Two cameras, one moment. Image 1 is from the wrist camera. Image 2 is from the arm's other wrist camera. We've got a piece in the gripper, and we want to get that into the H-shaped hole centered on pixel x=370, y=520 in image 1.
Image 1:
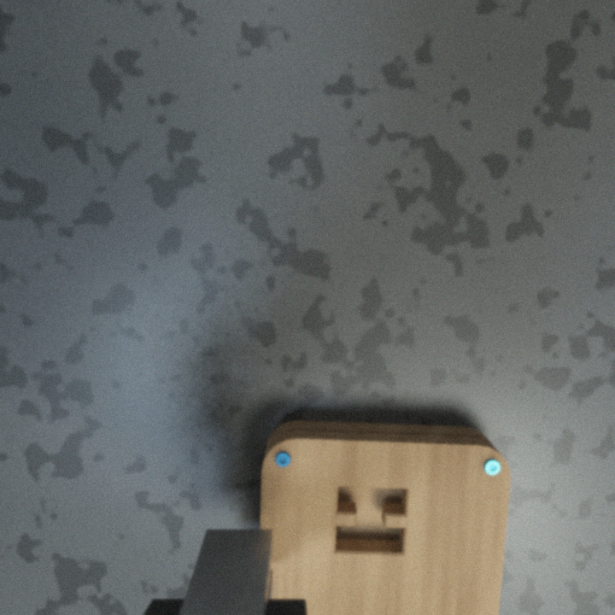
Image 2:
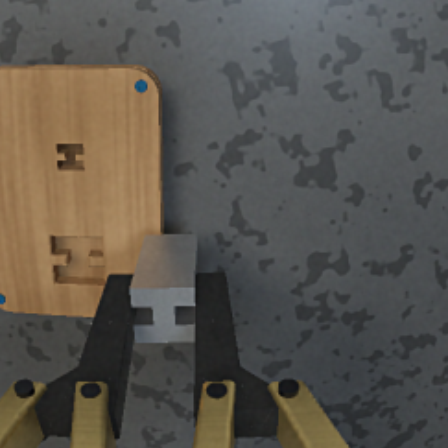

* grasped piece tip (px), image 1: (240, 559)
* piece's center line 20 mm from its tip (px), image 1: (230, 611)
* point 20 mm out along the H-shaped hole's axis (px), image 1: (379, 562)
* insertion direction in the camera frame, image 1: [0.00, -0.14, 0.99]
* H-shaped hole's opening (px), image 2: (77, 261)
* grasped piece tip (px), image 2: (172, 258)
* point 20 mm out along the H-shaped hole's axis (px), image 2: (64, 288)
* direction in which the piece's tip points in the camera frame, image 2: [-0.04, -0.18, 0.98]
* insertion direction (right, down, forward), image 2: [-0.04, -0.19, 0.98]
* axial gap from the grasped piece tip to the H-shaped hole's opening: 9.4 mm
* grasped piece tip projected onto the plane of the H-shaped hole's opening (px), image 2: (173, 246)
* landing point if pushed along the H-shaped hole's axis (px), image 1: (244, 539)
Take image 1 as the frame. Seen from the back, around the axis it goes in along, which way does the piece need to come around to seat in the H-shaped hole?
Clockwise
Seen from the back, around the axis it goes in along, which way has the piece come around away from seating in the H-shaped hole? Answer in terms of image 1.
Counterclockwise
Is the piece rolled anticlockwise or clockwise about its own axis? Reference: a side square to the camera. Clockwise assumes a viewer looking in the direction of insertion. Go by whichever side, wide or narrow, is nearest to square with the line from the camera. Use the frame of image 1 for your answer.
anticlockwise
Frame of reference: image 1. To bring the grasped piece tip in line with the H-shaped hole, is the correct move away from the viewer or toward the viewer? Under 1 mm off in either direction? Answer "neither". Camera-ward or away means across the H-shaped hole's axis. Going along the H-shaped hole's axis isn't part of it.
toward
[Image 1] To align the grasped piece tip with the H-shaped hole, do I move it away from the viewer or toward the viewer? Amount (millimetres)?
toward, 5.6 mm
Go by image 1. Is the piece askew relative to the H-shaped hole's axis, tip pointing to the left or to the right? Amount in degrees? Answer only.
0°
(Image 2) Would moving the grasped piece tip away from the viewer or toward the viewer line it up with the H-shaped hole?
away
